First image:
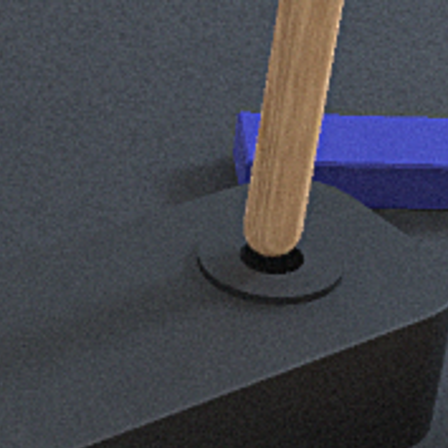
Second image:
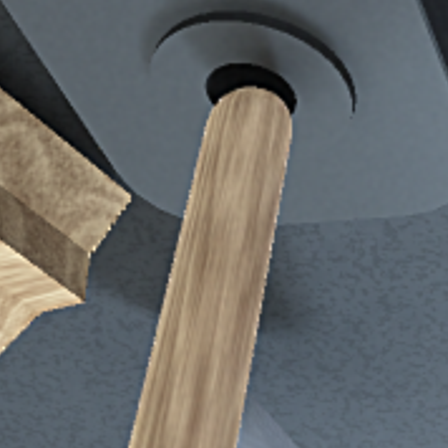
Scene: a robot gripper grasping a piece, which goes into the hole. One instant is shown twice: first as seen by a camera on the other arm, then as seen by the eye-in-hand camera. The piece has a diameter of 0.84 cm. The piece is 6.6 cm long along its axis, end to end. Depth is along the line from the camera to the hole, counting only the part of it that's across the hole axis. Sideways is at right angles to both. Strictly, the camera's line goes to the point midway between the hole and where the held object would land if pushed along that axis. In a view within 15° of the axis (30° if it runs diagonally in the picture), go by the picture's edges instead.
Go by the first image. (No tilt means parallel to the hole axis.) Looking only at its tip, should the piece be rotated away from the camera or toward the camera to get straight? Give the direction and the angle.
Away from the camera, 7.7°
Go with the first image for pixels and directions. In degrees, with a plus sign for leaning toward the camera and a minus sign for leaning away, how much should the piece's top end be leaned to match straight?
+7.7°
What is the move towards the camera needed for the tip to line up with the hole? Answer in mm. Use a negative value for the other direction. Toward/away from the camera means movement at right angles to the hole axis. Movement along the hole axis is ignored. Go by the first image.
0
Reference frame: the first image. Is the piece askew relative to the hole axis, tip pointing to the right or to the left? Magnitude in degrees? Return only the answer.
Left, 2.8°
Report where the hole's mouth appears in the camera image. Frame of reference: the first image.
[271, 256]
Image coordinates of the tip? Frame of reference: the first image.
[268, 252]
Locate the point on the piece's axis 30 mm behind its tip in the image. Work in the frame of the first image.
[302, 50]
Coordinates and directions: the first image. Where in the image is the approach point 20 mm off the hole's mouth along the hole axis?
[286, 131]
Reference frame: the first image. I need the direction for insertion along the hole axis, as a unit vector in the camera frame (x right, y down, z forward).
[-0.06, 0.74, 0.67]
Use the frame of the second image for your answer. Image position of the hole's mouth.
[251, 94]
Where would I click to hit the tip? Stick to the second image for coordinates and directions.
[256, 95]
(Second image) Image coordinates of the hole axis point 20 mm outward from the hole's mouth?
[187, 262]
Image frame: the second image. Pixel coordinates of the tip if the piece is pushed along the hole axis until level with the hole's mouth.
[257, 93]
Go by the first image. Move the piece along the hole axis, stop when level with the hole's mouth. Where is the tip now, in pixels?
[268, 254]
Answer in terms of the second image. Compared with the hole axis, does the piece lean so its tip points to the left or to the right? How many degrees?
Left, 7.3°
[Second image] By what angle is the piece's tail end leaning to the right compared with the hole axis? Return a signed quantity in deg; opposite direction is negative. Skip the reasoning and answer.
7.3
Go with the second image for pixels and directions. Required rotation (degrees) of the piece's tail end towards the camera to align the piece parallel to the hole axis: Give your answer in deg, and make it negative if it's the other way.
3.7
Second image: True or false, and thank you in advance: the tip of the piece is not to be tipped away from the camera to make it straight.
False
